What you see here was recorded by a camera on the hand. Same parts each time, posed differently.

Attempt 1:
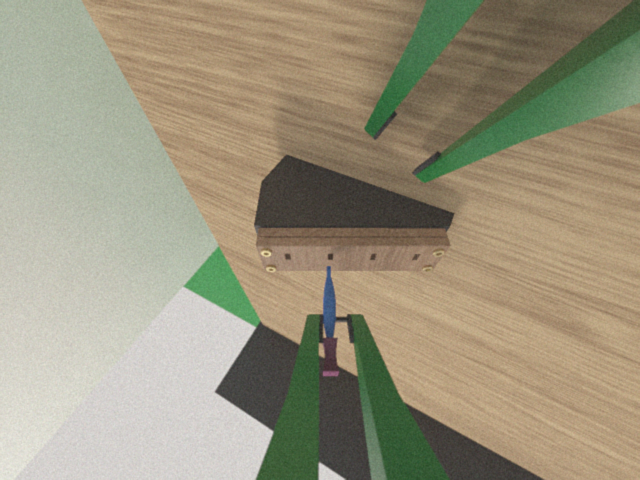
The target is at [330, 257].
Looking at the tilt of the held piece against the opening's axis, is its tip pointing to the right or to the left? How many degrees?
0°
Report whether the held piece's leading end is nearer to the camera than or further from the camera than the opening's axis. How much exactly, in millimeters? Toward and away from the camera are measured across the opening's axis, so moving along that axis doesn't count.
Further, 1.2 mm
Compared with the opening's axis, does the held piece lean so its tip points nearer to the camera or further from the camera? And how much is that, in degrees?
0°
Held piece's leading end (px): [328, 268]
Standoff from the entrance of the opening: 7.5 mm

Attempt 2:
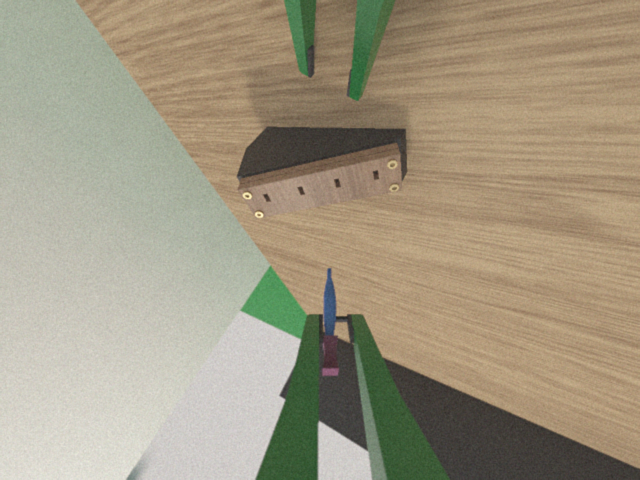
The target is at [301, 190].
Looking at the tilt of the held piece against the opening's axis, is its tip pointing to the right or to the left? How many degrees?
0°
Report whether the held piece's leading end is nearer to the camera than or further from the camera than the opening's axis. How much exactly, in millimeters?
Further, 12.9 mm
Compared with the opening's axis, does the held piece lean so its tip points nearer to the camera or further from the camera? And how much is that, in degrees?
0°
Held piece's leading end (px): [329, 270]
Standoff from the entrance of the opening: 58.8 mm

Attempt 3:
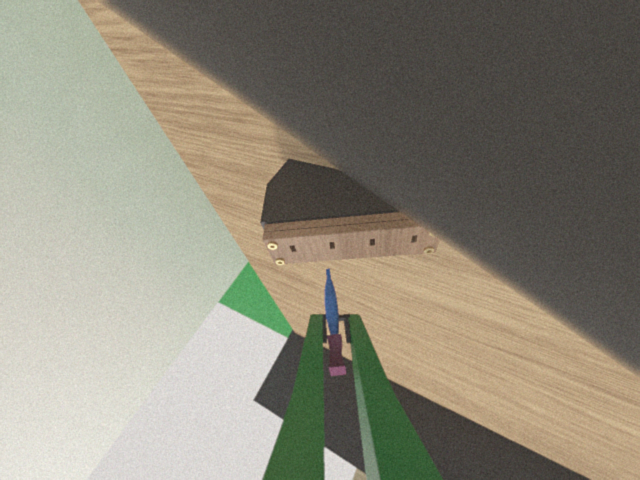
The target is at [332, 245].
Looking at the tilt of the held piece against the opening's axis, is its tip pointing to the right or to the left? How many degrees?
Left, 4°
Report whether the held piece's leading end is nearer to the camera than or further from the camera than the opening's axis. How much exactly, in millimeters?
Nearer, 0.3 mm
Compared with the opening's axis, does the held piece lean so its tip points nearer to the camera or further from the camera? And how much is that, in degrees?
Further, 5°
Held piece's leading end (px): [328, 271]
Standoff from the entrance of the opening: 20.0 mm

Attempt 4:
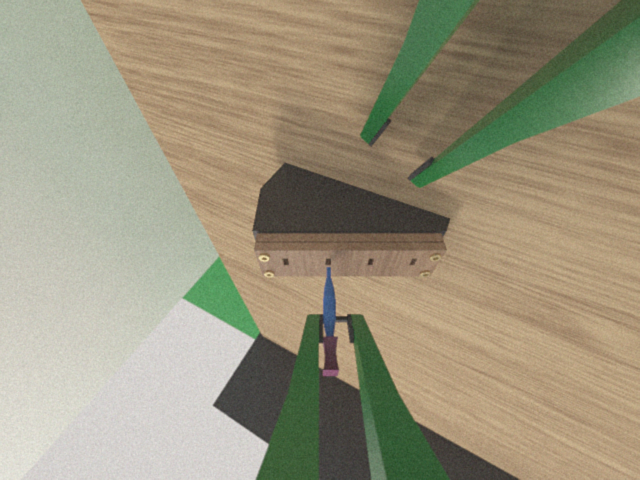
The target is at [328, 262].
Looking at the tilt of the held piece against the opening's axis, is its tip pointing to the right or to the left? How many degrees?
0°
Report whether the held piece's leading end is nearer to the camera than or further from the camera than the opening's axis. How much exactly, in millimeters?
0.0 mm
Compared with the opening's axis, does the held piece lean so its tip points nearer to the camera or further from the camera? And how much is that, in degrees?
0°
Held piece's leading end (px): [328, 269]
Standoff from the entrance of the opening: 5.5 mm

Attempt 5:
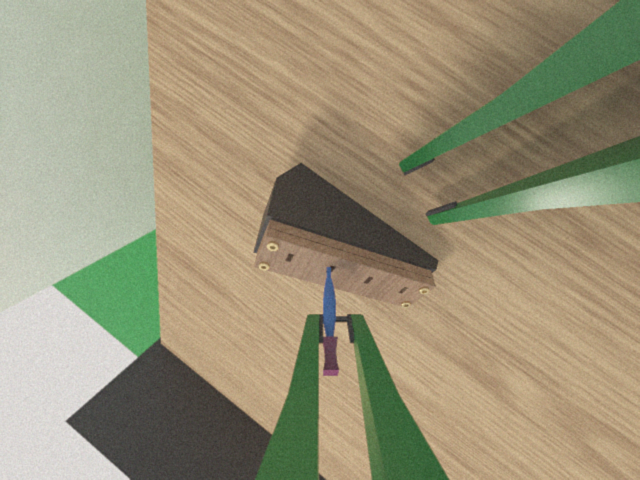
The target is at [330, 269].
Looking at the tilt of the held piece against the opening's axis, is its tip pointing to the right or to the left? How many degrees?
Left, 2°
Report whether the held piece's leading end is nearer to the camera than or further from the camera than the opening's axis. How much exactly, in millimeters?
Nearer, 0.7 mm
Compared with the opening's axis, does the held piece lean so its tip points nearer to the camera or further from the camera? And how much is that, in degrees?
Nearer, 6°
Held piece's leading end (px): [328, 269]
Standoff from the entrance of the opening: 0.5 mm

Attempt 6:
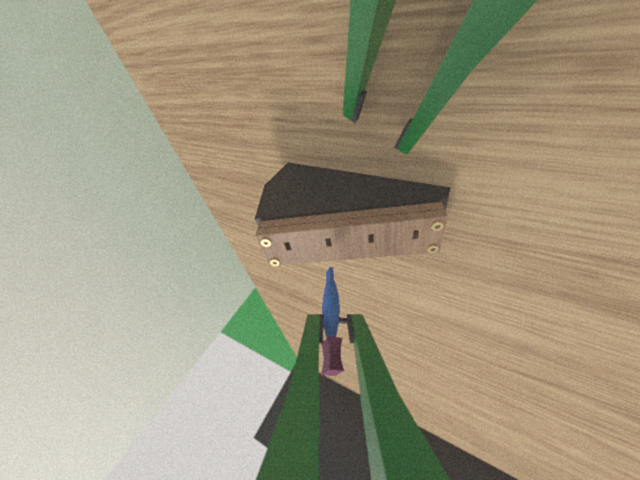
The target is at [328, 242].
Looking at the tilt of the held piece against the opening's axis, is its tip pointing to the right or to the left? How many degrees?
Left, 1°
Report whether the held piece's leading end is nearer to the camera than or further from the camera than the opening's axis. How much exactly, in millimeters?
Further, 7.9 mm
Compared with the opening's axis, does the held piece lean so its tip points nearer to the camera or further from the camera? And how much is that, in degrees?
Nearer, 7°
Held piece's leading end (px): [329, 269]
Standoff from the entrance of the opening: 15.2 mm

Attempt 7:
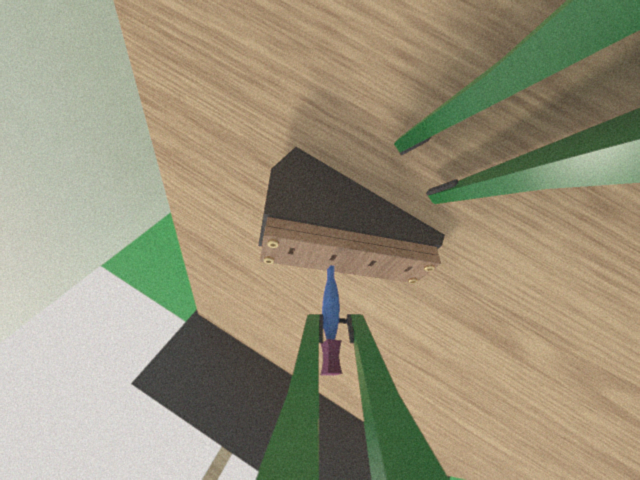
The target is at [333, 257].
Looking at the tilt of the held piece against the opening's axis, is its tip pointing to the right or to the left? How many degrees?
Right, 1°
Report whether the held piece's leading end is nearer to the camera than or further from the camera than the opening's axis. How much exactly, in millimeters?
Nearer, 3.0 mm
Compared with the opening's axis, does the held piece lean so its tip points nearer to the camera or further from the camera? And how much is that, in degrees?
Nearer, 4°
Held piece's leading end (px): [330, 267]
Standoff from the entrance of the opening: 8.5 mm

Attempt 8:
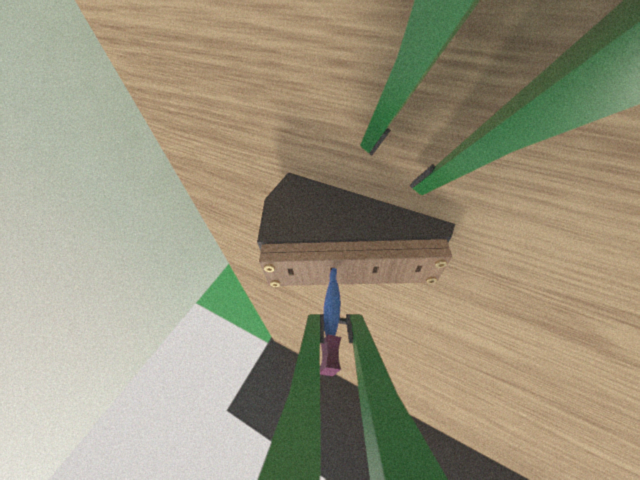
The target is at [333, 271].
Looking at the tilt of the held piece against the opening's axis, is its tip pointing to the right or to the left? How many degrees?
Right, 3°
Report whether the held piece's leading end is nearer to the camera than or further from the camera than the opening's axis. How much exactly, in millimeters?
Nearer, 2.4 mm
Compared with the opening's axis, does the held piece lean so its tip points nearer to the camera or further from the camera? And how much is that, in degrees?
Further, 3°
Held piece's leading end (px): [333, 270]
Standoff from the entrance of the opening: 1.3 mm
